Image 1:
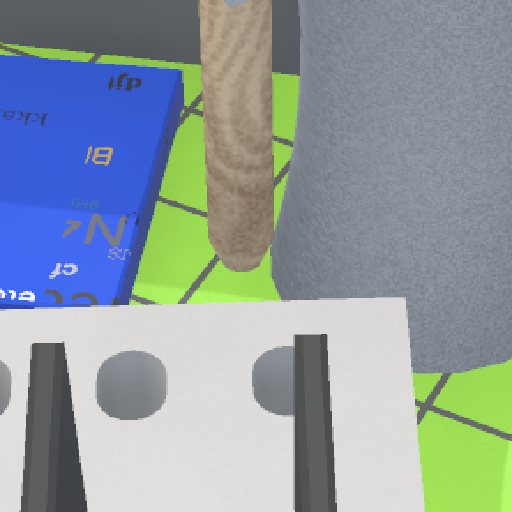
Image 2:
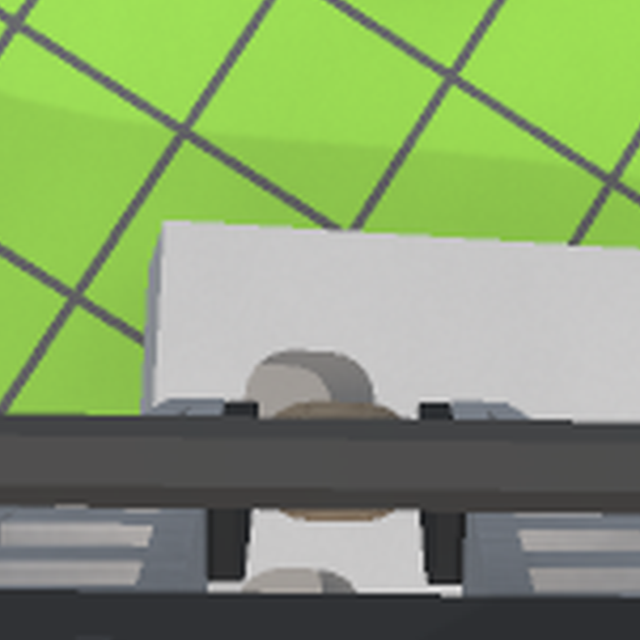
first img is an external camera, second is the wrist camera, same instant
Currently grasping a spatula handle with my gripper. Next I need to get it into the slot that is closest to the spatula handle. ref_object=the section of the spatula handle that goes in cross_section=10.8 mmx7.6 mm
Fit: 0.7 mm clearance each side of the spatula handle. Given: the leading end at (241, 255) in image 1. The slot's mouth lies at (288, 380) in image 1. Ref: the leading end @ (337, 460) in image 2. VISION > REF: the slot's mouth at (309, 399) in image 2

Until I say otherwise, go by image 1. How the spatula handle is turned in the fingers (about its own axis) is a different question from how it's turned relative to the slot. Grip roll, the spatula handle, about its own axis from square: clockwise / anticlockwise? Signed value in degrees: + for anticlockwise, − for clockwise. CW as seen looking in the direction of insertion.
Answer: 0
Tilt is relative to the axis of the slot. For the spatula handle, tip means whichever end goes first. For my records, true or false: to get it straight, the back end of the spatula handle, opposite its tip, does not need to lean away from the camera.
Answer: True
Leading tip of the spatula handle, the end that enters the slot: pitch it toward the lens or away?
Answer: Away
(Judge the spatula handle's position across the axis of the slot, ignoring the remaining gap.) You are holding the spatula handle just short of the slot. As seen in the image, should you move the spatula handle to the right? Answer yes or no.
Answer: Yes
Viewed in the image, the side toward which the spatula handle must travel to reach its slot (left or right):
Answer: Right
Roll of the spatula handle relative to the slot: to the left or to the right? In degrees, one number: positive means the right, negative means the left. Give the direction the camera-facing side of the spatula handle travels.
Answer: 2
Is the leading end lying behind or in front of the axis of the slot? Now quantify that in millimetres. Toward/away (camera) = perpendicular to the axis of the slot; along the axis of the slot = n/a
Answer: in front, 0.2 mm
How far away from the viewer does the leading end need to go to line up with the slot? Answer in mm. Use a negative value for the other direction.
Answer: 0.2
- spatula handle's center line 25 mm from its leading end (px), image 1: (236, 66)
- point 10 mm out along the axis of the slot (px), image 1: (287, 324)
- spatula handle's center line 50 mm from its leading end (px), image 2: (337, 461)
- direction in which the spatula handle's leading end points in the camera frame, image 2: [-0.02, 0.11, 0.99]
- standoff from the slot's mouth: 21.7 mm
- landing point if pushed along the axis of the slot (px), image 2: (308, 458)
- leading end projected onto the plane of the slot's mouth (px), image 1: (245, 382)
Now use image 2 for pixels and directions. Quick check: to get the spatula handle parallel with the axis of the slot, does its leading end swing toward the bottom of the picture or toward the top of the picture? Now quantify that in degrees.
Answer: up, 1°
